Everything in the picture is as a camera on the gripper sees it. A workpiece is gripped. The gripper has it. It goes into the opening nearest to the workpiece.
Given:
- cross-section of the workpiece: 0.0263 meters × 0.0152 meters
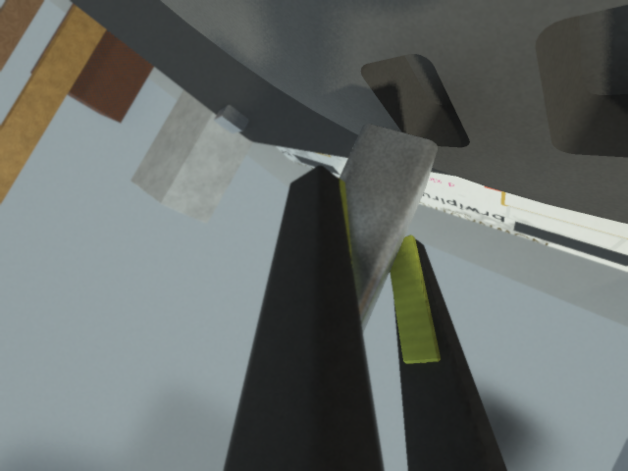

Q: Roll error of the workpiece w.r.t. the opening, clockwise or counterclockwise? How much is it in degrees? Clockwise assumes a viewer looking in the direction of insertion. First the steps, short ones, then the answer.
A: Across its tip, its midline runs from (367, 152) to (430, 171)
Matched to the opening, that would run from (372, 160) to (428, 162)
So it's rolled about 30° clockwise
Final answer: 30 degrees clockwise

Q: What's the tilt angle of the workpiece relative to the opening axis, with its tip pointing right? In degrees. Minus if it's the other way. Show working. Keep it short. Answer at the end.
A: Tip at (397, 161)
20 mm back along its center line: (363, 240)
If it were straight, that would be at (356, 237)
The difference has a component of 7.2 px right
At about 4.45 px/mm, that's 7.2 / 4.45 = 1.6 mm
Its back end leans asin(1.6 / 20) = 5° that way, so its tip points left
Final answer: -5

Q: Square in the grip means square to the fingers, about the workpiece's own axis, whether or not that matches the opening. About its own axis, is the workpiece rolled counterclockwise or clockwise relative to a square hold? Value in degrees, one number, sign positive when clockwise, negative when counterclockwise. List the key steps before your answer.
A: Across its tip, its midline runs from (367, 152) to (430, 171)
Square in the fingers, that would run from (372, 160) to (428, 162)
So it's rolled about 30° clockwise
Final answer: 30

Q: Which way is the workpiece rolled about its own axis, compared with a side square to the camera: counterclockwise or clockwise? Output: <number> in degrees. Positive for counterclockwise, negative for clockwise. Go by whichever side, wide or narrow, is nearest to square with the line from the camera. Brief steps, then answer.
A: Across its tip, its midline runs from (367, 152) to (430, 171)
Square to the camera, that would run from (367, 149) to (429, 173)
So it's rolled about 9° counterclockwise
Final answer: 9

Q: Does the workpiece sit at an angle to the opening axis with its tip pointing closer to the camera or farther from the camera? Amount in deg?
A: 1 degree farther

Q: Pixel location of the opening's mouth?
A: (416, 109)

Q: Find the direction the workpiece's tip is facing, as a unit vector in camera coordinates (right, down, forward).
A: [0.41, -0.91, 0.06]

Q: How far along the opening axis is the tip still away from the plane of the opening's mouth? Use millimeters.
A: 12.6 mm

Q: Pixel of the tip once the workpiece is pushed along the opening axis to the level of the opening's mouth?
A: (423, 114)
